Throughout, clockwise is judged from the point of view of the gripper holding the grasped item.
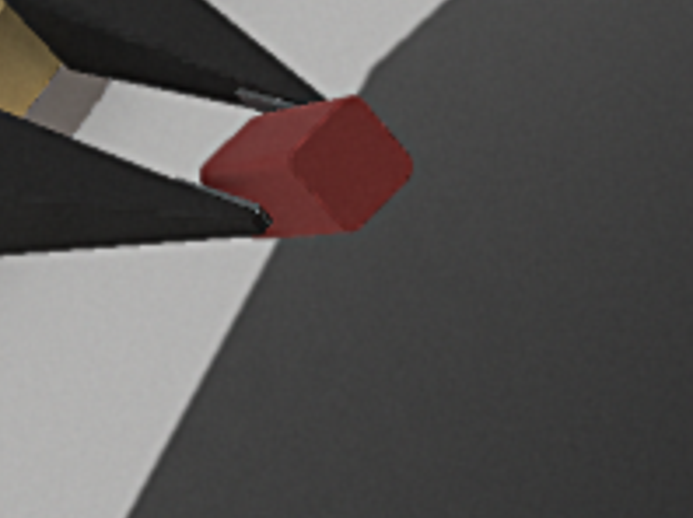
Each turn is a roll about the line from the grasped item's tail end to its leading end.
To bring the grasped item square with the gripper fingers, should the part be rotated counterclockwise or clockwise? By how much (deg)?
clockwise, 10°
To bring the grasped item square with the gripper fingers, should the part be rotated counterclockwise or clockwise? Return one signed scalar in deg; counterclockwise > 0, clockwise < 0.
-10
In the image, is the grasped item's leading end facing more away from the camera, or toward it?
toward
